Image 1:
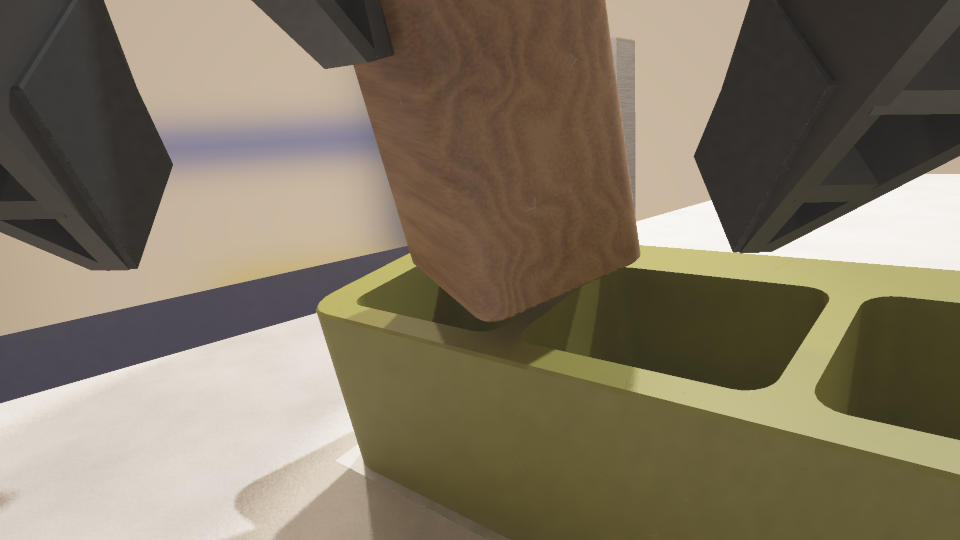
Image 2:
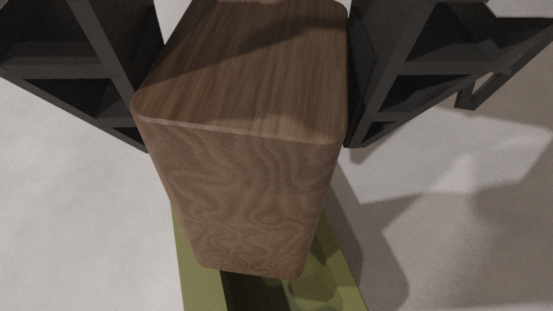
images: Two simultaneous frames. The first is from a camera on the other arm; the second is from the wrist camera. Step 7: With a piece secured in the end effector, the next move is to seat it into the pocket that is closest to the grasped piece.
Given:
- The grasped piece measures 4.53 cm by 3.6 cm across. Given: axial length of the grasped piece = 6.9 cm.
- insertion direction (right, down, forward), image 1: [0.19, 0.92, 0.35]
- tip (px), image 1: (516, 259)

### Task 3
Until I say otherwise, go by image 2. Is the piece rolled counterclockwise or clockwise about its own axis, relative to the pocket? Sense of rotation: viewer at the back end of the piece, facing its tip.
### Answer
clockwise

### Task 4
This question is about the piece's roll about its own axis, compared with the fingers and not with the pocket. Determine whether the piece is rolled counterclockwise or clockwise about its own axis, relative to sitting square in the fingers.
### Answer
clockwise
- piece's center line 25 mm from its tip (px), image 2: (258, 172)
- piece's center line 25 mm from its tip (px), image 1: (491, 147)
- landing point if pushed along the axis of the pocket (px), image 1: (522, 292)
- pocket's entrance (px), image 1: (467, 283)
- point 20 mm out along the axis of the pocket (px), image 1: (449, 203)

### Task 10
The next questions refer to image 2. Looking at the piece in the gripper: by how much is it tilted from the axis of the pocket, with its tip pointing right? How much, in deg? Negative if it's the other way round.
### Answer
-4

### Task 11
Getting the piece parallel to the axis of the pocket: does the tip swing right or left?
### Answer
right
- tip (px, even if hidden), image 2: (258, 212)
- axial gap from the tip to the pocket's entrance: 8 mm

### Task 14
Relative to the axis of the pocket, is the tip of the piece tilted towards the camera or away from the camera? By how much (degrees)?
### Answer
1° towards

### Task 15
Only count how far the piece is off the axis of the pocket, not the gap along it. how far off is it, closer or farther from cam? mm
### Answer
farther, 17 mm

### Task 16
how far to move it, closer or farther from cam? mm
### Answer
closer, 17 mm
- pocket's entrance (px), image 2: (272, 263)
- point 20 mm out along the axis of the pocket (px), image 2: (270, 241)
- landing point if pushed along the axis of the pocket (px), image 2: (259, 221)

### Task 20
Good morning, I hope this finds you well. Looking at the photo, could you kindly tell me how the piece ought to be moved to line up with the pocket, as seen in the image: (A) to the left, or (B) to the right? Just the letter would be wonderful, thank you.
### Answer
B

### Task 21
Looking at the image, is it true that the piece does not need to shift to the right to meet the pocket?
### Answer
No
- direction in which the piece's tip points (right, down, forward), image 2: [-0.04, 0.61, 0.79]
